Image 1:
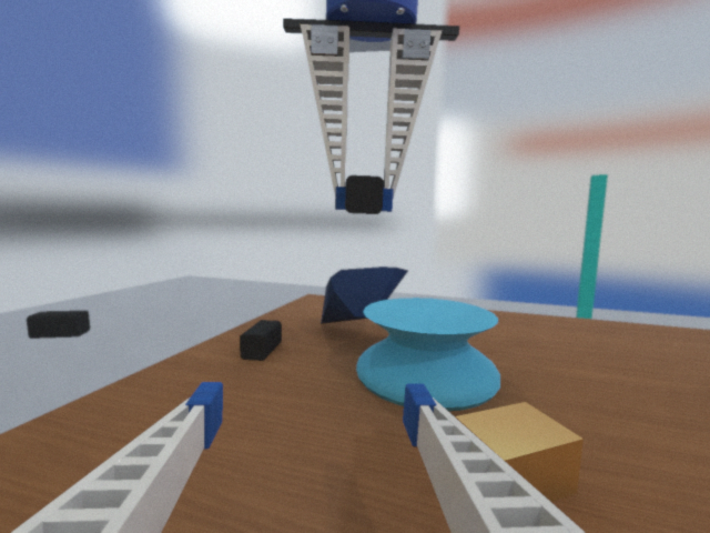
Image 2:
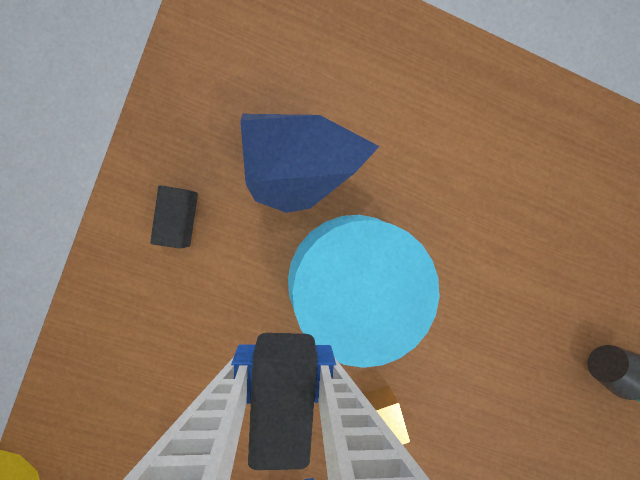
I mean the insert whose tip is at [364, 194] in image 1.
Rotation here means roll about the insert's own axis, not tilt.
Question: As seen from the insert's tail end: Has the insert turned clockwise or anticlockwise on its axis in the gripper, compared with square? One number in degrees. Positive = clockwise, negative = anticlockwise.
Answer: 0
